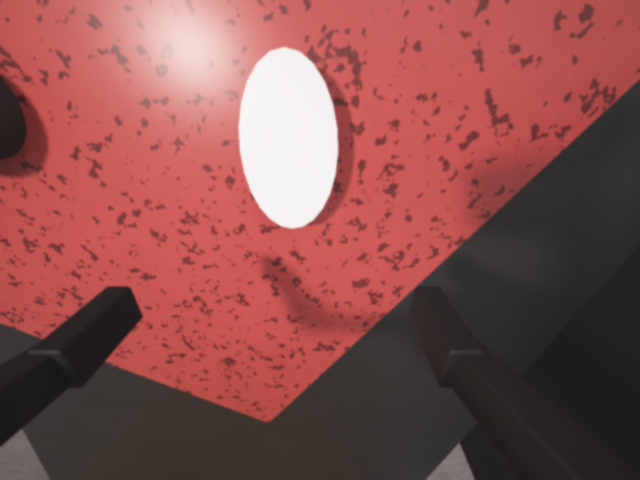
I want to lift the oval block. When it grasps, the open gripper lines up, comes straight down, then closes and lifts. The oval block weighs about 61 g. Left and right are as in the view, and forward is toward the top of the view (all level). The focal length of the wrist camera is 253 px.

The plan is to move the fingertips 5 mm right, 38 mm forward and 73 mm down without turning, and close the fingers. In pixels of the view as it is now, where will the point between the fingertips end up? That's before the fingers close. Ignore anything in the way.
[298, 165]

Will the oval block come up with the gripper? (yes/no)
yes
